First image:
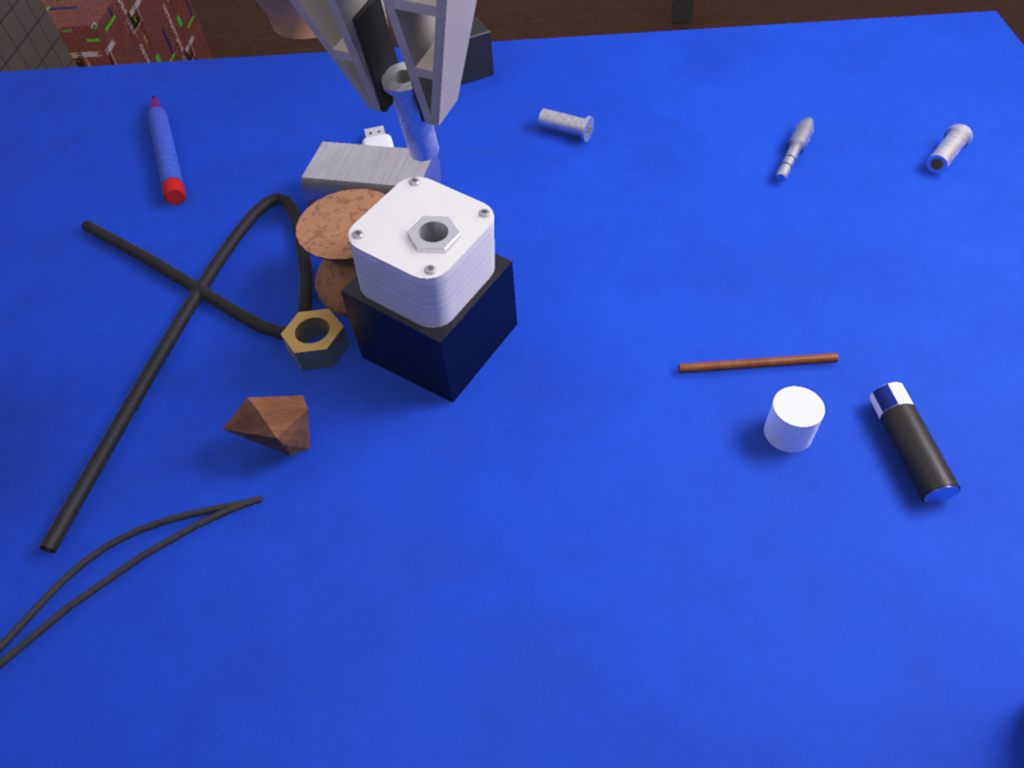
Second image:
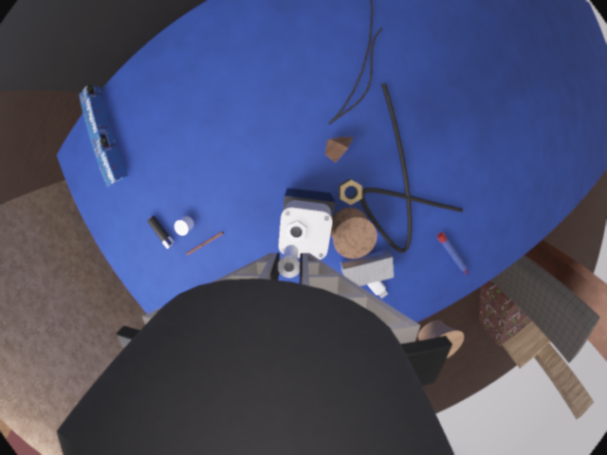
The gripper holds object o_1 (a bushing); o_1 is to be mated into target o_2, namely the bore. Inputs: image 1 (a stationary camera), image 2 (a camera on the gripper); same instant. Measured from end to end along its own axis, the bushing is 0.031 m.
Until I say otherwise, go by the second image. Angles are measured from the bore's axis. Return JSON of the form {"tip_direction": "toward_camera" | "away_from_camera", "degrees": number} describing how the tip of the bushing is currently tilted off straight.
{"tip_direction": "away_from_camera", "degrees": 8}
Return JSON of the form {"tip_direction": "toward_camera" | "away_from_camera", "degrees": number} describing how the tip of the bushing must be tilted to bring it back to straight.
{"tip_direction": "toward_camera", "degrees": 8}
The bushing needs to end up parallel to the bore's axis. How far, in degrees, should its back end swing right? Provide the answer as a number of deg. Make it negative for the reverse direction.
-2
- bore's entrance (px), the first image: [433, 231]
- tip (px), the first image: [424, 150]
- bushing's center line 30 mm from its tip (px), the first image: [404, 79]
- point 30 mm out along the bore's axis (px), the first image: [427, 171]
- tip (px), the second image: [291, 251]
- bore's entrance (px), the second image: [296, 232]
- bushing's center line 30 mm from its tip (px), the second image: [289, 266]
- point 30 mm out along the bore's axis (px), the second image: [292, 246]
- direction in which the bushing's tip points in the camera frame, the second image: [0.00, -0.23, 0.97]
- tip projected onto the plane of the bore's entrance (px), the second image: [296, 232]
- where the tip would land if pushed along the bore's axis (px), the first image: [432, 231]
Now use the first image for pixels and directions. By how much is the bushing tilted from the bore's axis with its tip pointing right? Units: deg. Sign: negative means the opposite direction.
8
